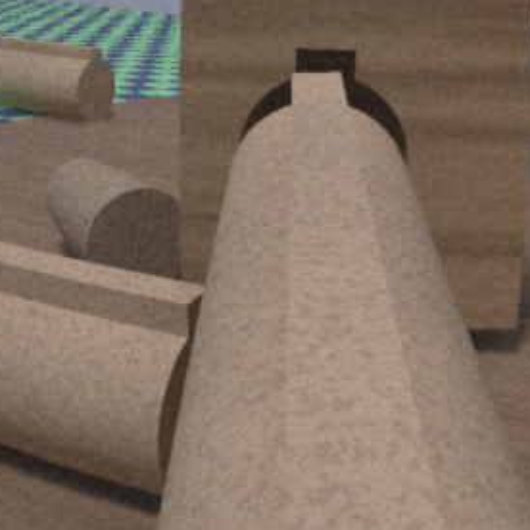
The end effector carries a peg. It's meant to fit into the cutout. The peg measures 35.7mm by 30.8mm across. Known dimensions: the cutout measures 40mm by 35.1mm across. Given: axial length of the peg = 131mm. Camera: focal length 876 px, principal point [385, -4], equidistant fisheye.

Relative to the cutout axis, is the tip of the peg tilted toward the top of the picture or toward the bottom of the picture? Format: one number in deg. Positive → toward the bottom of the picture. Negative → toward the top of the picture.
-4.5
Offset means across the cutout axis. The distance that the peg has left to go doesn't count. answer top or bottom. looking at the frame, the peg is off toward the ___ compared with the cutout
top
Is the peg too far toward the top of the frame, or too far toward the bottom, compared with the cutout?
Too far toward the top
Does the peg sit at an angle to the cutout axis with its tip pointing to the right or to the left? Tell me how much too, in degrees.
left, 3.3°
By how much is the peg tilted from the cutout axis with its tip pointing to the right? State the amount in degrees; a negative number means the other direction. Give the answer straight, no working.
-3.3
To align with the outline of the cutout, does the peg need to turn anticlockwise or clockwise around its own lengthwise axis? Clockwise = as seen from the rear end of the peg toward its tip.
clockwise
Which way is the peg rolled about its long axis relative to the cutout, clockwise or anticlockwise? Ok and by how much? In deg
anticlockwise, 2.3°
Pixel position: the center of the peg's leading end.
[317, 187]
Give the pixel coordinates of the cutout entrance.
[322, 157]
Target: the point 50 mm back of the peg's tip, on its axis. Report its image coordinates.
[328, 331]
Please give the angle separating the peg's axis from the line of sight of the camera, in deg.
20.2°
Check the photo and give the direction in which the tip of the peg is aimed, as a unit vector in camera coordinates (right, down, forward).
[-0.10, -0.13, 0.99]
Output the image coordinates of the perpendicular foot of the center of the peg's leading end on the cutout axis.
[317, 198]
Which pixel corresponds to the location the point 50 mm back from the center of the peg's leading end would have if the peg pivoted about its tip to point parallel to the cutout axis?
[303, 301]
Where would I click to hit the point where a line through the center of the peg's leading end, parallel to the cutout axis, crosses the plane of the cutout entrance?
[323, 147]
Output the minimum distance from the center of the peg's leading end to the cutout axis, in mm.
2.0 mm
